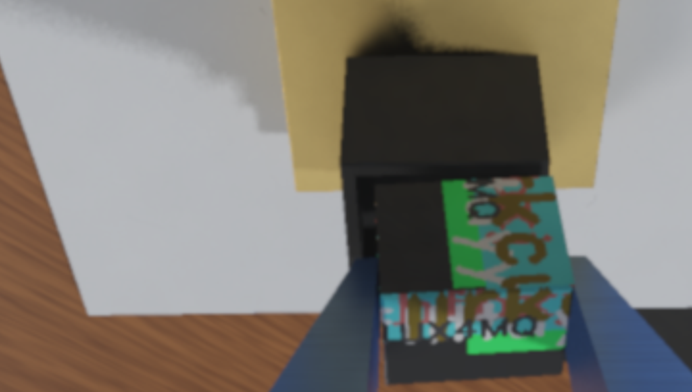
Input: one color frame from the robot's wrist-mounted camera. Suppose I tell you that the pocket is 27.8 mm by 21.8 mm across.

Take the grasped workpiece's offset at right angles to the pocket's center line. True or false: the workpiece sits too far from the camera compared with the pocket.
False
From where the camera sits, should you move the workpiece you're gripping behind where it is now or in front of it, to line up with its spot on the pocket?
Behind
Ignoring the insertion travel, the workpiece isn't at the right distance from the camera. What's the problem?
It's too close to the camera.
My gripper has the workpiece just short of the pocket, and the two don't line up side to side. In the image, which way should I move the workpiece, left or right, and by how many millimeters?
Left, 3 mm
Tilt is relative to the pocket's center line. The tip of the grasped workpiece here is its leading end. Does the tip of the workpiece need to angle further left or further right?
Further right
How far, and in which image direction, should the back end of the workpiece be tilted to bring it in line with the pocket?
3° to the left
